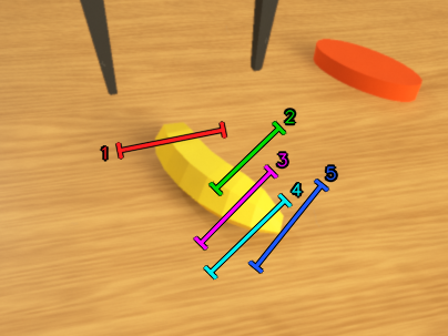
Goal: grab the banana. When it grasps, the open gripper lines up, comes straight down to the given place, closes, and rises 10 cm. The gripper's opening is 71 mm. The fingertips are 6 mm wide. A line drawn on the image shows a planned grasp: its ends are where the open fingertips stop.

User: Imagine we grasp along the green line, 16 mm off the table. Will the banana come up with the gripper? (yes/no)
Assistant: no
